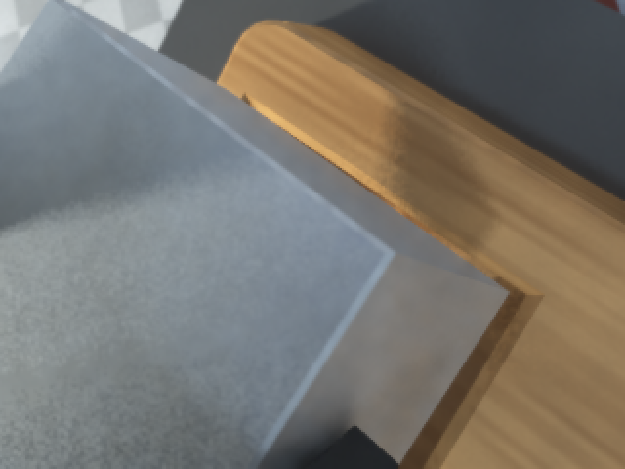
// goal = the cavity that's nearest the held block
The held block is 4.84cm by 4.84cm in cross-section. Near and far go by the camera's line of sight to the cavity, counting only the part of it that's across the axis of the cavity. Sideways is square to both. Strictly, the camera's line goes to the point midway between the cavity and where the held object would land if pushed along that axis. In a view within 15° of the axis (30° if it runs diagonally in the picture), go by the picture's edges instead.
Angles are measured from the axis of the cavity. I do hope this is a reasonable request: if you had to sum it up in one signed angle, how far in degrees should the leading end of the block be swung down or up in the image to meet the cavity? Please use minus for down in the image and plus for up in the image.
+12.7°
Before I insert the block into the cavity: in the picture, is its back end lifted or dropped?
Lifted
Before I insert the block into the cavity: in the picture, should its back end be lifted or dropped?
Dropped
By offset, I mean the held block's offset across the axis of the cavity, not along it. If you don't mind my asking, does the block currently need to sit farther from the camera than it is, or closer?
farther
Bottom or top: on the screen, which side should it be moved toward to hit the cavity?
bottom
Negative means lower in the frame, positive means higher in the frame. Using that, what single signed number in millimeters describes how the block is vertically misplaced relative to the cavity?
+3 mm
